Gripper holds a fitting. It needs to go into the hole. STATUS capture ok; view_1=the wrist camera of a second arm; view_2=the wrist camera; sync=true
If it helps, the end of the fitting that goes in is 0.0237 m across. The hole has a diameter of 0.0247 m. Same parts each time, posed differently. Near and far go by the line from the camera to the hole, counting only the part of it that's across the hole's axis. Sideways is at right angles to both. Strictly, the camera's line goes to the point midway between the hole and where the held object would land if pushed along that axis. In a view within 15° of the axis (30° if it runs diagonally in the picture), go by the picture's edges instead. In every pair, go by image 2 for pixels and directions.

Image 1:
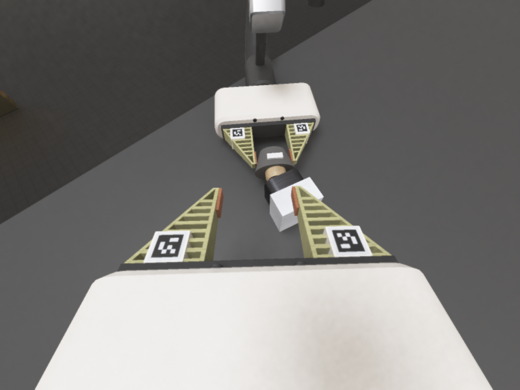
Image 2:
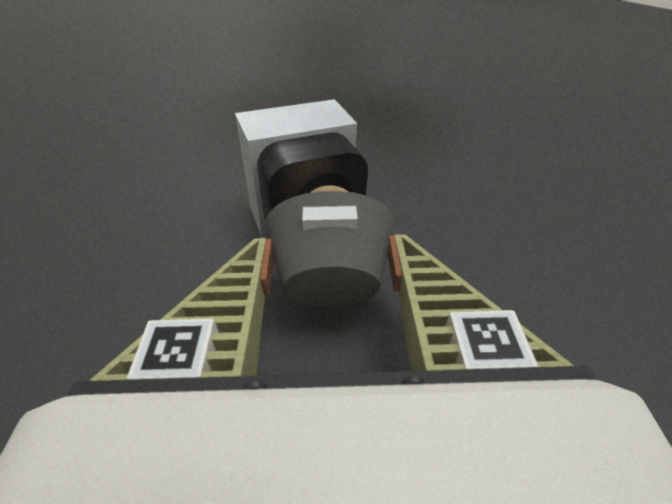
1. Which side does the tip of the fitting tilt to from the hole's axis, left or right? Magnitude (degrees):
right, 18°

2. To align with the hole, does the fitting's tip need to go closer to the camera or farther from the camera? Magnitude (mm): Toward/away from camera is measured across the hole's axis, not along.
farther, 0.2 mm

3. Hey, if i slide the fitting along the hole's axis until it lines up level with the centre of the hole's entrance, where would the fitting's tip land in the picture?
[324, 199]

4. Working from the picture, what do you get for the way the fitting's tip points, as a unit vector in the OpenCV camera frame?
[-0.03, -0.71, 0.71]

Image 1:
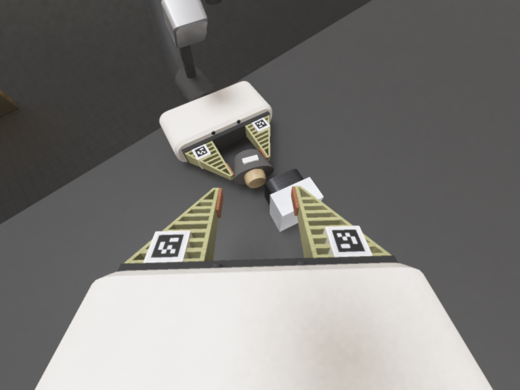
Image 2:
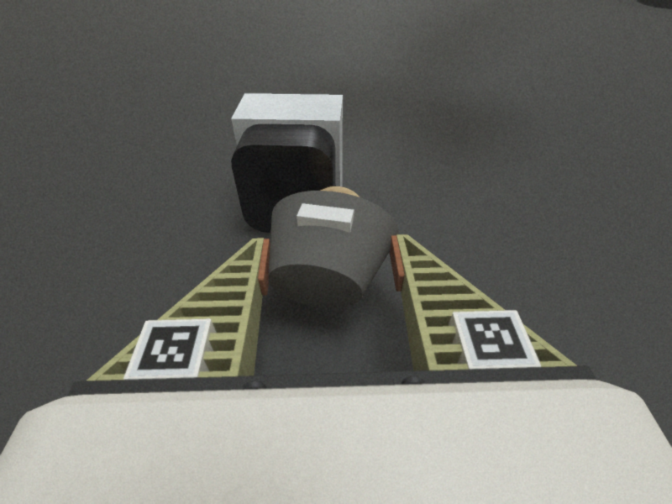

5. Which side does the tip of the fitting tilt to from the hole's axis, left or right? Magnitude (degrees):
right, 8°

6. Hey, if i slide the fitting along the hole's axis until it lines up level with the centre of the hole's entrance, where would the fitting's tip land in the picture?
[340, 189]

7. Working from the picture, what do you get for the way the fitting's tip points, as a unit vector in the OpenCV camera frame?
[0.20, -0.69, 0.70]

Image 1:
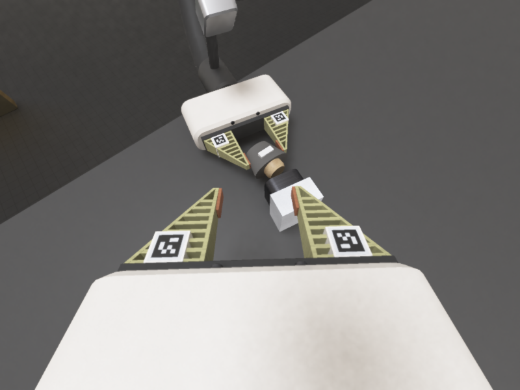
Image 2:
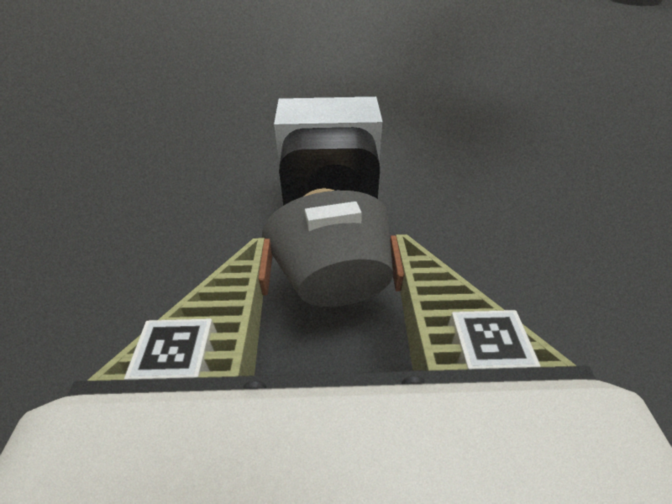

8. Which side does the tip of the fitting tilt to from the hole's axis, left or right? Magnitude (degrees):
left, 11°

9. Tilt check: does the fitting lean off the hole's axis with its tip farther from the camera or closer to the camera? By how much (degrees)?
farther, 4°

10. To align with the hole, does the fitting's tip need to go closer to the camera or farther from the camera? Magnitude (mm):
farther, 0.2 mm

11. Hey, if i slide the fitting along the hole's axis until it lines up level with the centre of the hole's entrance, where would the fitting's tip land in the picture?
[321, 190]

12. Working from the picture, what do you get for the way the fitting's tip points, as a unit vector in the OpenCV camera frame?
[-0.22, -0.64, 0.74]

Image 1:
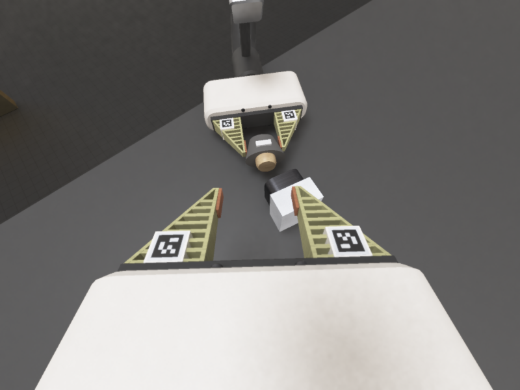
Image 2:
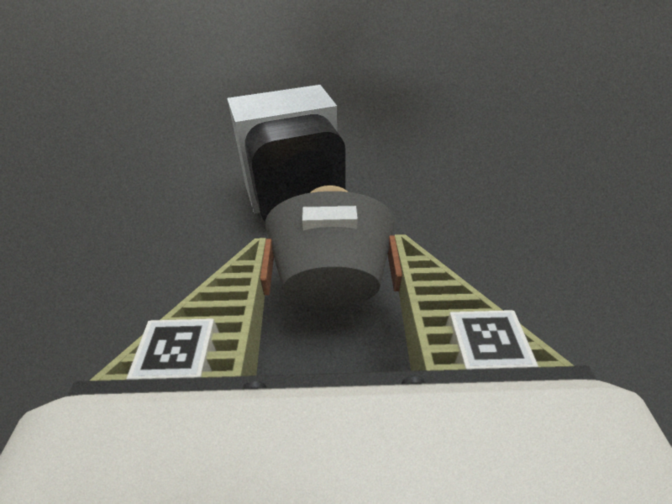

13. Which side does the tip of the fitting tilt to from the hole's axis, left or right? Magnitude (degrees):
right, 16°

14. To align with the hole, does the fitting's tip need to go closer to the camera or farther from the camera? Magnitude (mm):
farther, 0.8 mm

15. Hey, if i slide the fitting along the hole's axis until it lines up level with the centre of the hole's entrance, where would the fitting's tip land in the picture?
[311, 172]

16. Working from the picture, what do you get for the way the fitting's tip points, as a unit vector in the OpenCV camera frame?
[-0.03, -0.71, 0.71]

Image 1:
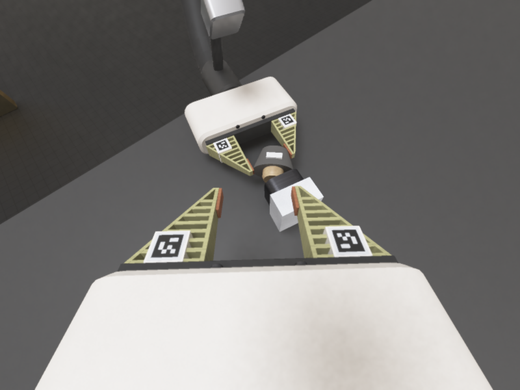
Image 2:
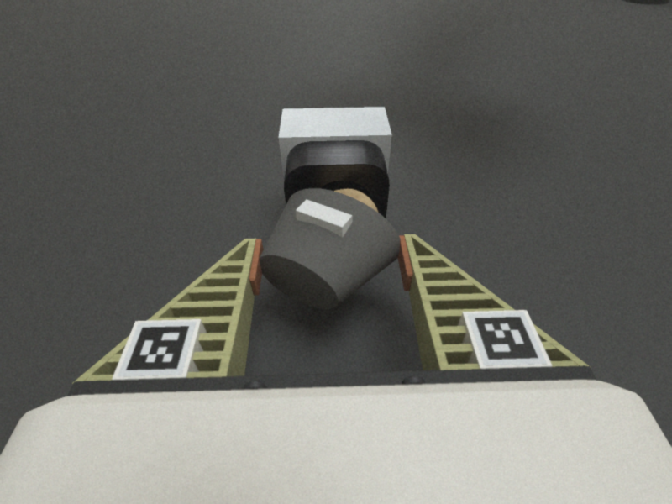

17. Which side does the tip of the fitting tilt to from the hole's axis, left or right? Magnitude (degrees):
right, 31°

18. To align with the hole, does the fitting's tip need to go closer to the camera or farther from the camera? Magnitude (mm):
farther, 1.9 mm

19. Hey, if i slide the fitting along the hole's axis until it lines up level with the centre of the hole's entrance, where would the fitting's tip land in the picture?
[354, 201]

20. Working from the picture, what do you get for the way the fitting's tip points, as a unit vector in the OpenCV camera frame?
[0.49, -0.62, 0.61]

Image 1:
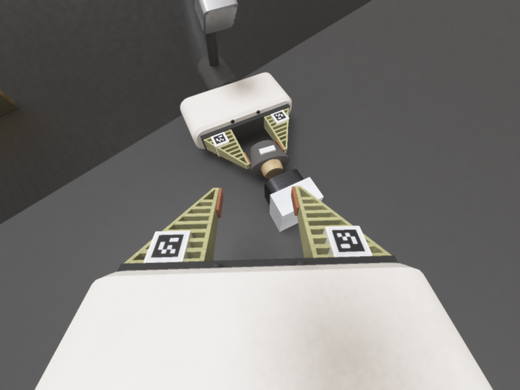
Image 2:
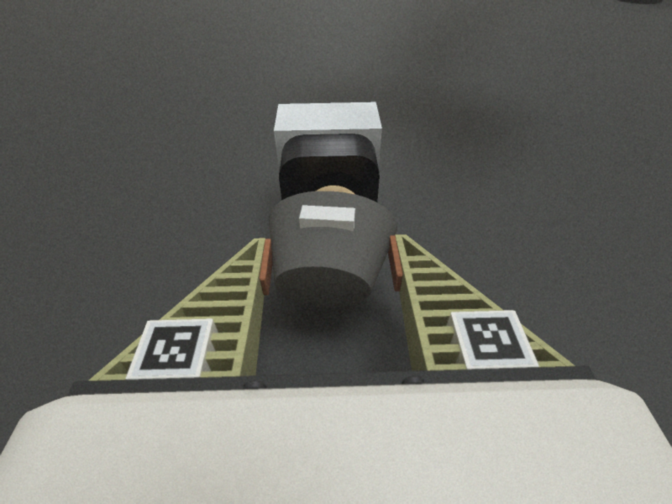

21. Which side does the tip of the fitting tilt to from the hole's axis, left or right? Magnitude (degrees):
right, 7°

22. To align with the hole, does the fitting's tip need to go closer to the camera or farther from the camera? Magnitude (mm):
farther, 4.1 mm

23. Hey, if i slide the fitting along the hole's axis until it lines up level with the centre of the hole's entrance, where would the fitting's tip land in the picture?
[334, 188]

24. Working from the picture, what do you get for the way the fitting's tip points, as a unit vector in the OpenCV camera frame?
[0.10, -0.71, 0.70]
